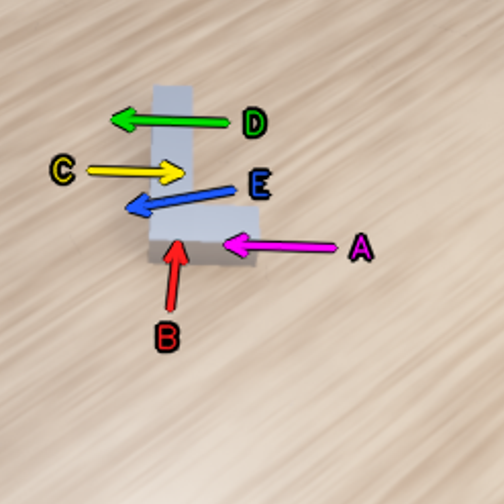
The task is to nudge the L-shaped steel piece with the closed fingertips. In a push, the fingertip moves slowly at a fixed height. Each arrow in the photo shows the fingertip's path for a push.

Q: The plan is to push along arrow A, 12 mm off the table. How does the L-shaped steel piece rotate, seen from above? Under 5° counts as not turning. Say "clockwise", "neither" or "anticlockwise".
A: clockwise

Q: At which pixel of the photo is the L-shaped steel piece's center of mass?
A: (184, 187)

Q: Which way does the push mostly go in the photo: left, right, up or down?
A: left

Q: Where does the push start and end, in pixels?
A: From (333, 247) to (228, 244)
